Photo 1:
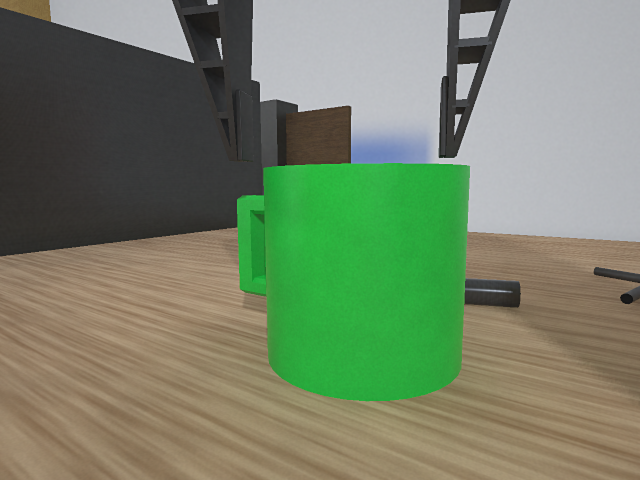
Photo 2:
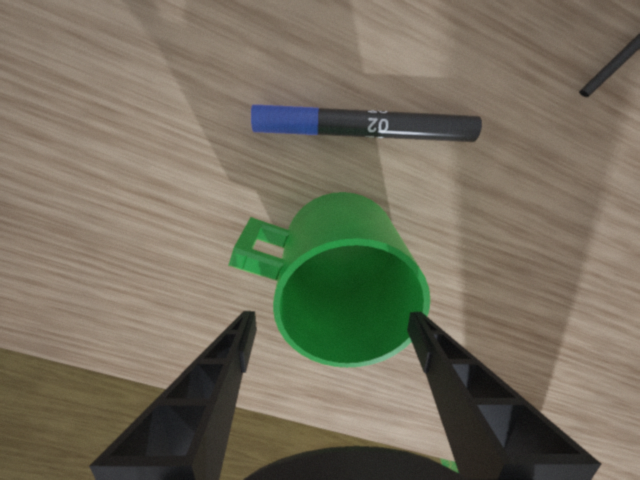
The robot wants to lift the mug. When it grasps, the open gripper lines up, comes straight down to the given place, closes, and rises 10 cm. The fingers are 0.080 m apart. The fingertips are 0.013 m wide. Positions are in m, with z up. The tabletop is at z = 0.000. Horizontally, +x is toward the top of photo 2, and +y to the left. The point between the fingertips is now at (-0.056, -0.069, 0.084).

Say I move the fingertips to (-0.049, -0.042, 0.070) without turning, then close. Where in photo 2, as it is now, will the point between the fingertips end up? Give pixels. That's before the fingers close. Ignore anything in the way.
(284, 295)

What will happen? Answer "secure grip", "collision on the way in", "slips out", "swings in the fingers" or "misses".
secure grip

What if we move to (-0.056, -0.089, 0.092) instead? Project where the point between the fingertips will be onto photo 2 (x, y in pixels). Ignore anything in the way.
(373, 330)

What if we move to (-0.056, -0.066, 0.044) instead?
(325, 280)

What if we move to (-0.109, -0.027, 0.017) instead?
(274, 318)

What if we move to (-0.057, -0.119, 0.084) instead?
(427, 320)

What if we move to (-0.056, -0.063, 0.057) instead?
(320, 291)

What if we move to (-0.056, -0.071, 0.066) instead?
(334, 300)

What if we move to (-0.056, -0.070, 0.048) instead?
(332, 283)

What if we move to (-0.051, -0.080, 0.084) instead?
(355, 312)
